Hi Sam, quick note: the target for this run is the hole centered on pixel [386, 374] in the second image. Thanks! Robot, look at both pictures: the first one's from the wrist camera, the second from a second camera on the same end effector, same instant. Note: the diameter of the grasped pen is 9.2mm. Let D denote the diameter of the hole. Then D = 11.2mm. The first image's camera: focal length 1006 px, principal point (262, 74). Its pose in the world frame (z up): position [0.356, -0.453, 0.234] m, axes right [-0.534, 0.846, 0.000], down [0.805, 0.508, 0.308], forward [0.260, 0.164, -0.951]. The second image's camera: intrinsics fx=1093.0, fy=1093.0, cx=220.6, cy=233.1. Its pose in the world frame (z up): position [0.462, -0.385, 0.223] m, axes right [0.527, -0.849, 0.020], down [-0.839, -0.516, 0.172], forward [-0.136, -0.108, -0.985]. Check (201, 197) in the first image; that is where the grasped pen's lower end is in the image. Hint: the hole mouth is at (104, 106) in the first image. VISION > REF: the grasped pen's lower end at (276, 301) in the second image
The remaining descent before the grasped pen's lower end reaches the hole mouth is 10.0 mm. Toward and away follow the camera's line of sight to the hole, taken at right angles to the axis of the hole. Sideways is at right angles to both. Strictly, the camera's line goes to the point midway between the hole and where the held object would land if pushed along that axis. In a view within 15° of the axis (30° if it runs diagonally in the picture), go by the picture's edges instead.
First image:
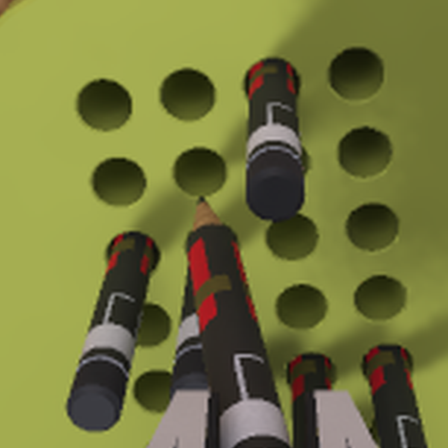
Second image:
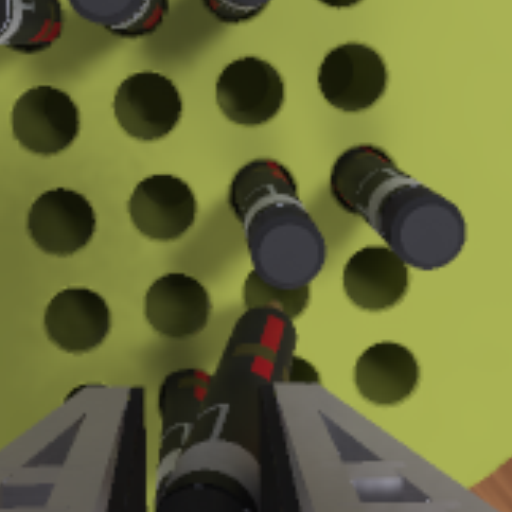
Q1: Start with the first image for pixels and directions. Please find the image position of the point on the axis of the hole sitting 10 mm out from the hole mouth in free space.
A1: (96, 123)
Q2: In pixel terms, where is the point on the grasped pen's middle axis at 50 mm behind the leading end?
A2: (230, 333)
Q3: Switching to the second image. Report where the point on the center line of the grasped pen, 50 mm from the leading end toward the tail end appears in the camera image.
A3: (243, 404)
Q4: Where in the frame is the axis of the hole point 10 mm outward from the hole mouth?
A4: (396, 392)
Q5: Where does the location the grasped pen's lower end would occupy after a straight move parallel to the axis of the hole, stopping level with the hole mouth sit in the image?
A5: (272, 287)
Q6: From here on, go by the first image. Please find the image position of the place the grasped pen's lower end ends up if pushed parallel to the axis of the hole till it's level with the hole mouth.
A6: (203, 177)
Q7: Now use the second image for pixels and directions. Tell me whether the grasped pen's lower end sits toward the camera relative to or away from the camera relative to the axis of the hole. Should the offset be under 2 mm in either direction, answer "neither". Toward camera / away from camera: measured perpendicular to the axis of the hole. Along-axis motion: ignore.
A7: toward
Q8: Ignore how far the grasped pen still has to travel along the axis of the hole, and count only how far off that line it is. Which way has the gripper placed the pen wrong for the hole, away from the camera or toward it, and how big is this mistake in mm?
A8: Toward the camera, 22.4 mm.
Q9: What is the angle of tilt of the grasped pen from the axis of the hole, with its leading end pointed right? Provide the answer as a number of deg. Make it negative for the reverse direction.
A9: 8
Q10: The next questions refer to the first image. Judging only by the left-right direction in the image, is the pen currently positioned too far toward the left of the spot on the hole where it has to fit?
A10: No
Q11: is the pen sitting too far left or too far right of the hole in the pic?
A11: too far right
